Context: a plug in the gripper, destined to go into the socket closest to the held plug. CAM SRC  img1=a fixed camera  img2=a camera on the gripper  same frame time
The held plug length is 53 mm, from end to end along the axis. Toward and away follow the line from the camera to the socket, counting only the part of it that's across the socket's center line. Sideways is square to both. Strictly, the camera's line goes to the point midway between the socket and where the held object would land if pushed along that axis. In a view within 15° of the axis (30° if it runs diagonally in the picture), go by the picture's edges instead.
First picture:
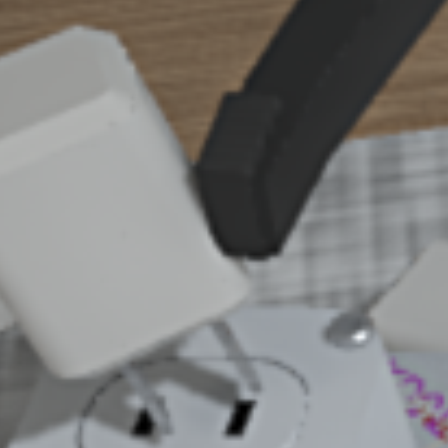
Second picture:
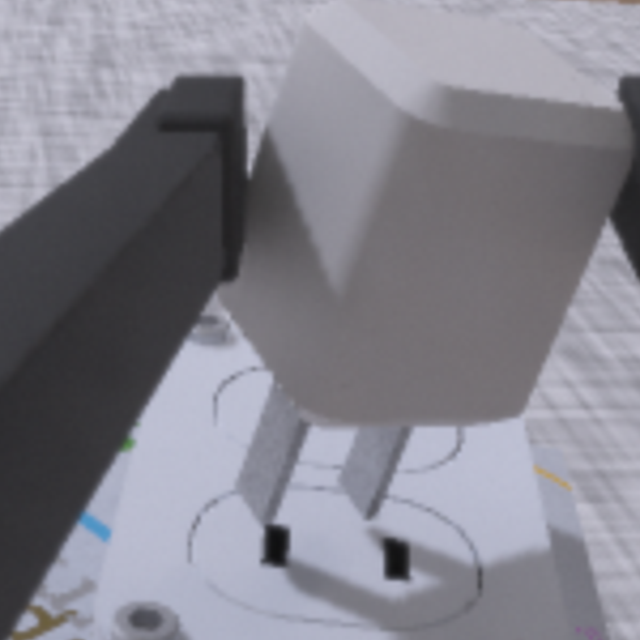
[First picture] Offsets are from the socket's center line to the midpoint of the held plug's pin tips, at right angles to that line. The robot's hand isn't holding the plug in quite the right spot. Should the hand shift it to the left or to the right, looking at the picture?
It should shift it to the left.
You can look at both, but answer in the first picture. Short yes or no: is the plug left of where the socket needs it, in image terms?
No
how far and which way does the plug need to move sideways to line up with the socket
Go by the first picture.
3 mm left
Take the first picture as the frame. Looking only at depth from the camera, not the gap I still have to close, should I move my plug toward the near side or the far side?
Toward the far side.
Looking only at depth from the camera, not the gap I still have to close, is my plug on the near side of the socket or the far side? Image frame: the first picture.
It's on the near side.
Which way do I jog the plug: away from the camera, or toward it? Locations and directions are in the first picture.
away
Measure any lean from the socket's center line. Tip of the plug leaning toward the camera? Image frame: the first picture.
Yes
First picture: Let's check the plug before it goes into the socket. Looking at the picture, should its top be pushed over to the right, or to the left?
Right
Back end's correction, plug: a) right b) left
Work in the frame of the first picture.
a
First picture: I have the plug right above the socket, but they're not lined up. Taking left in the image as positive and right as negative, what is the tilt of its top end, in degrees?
9°
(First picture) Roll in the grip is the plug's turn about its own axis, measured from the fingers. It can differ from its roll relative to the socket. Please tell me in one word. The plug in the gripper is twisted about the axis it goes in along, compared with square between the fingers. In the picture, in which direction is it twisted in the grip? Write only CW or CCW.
CCW
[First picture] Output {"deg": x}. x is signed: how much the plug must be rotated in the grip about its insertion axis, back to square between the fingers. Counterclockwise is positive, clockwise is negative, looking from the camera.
{"deg": -29}
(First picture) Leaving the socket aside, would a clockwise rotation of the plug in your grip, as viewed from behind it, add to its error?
No
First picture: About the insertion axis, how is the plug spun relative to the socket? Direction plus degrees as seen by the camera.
CCW 29°
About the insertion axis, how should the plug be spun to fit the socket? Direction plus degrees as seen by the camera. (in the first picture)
CW 29°
